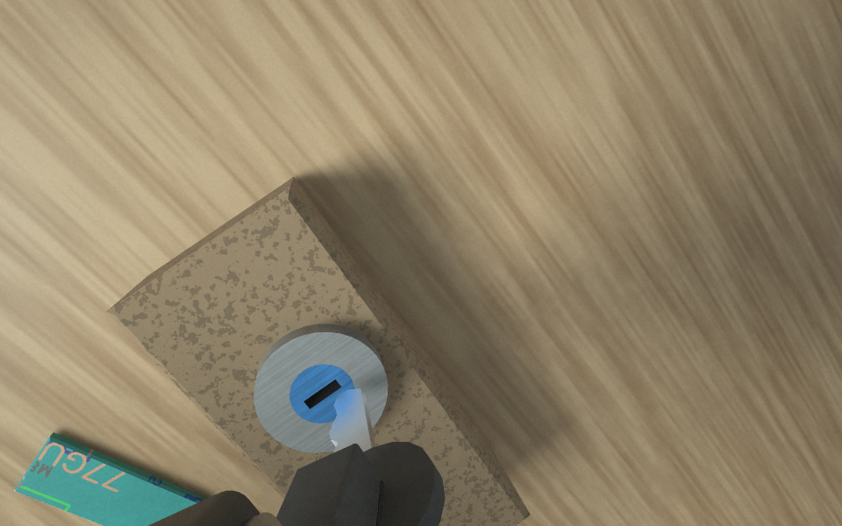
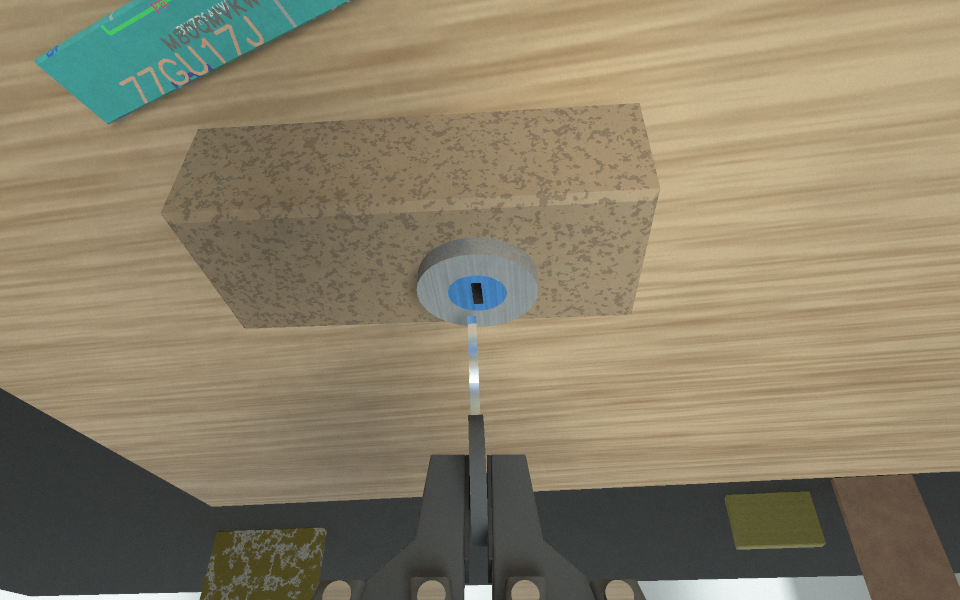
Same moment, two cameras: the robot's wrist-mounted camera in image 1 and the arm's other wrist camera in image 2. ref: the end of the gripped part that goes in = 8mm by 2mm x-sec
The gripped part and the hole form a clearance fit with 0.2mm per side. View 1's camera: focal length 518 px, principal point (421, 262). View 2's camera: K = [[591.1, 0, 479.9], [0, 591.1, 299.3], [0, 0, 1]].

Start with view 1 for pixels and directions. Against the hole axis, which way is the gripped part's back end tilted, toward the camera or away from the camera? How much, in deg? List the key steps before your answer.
If it were straight, the gripped part would be seen about 28° from end-on
It's seen about 25° from end-on
Its back end leans 28 - 25 = 3° toward the camera, so its tip points away from the camera
So: toward, 3°
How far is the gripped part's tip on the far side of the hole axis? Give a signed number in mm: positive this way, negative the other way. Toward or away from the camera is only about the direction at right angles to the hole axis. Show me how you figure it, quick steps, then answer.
View 1: tip at (345, 396), hole at (322, 394)
View 2: tip at (471, 318), hole at (477, 293)
Let g be the gap along the axis, d the offset away from view 1's camera, and s the offset to the right in view 1
s ≈ 4.8 mm
In view 1 it looks 0.9 mm out along the axis: 0.46 g + 0.89 d - 0.04 s = 0.9
In view 2 it looks 6.1 mm out along the axis: 0.8 g - 0.25 d + 0.54 s = 6.1
Solving: g = 4.1 mm, d = -0.9 mm
So: -0.9
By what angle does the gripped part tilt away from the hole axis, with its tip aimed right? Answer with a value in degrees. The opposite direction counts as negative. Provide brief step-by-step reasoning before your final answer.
Tip at (345, 396)
10 mm back along its center line: (348, 418)
If it were straight, that would be at (349, 420)
The difference has a component of 0.7 px left
At about 5.27 px/mm, that's 0.7 / 5.27 = 0.1 mm
Its back end leans asin(0.1 / 10) = 1° that way, so its tip points right
So: 1
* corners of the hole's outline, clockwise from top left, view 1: (303, 401), (335, 379), (341, 386), (310, 409)
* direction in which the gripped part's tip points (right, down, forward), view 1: [-0.19, -0.19, 0.96]
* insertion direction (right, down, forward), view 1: [-0.21, -0.23, 0.95]
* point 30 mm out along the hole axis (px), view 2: (475, 410)
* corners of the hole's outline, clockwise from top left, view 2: (470, 283), (481, 282), (483, 303), (473, 304)
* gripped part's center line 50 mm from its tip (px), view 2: (479, 537)
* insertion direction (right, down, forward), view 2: [0.01, -0.81, 0.59]
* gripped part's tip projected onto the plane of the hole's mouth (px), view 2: (472, 305)
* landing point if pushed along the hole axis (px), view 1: (344, 387)
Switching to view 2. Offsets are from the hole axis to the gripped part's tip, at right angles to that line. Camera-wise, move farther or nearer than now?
Nearer
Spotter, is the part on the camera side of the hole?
No
